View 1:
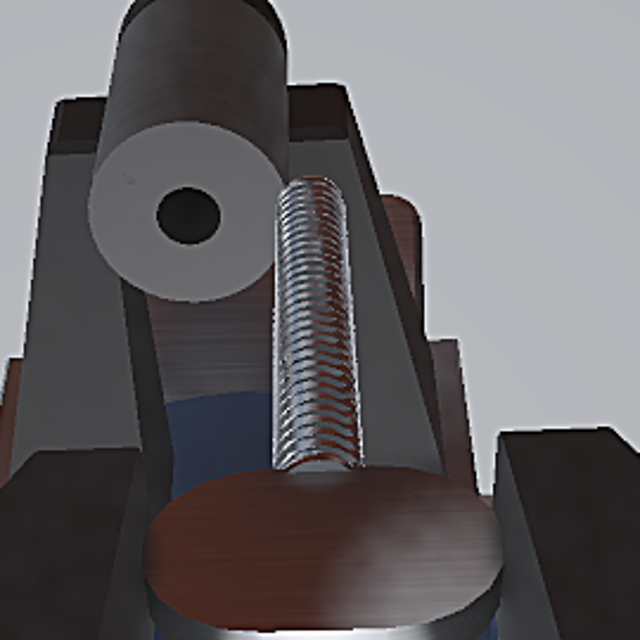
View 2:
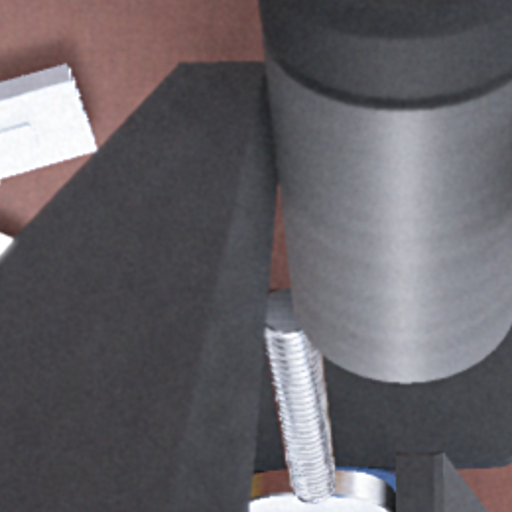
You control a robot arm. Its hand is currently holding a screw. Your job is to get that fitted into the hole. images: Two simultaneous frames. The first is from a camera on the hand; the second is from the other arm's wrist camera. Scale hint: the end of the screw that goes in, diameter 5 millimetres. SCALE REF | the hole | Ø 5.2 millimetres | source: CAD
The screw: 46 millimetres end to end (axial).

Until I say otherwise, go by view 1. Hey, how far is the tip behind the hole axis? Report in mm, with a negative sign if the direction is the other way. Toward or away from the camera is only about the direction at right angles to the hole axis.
-8

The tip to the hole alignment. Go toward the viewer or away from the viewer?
away

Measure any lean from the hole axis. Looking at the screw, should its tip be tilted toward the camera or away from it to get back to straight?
toward
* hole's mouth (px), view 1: (188, 216)
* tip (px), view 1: (309, 206)
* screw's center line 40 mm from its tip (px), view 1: (321, 574)
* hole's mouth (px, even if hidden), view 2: (404, 289)
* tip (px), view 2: (288, 309)
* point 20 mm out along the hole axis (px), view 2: (404, 438)
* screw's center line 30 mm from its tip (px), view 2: (311, 469)
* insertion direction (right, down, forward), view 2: [-0.05, -0.68, -0.73]
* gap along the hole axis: 11 mm
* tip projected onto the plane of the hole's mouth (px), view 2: (277, 221)
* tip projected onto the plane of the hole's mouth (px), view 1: (307, 131)
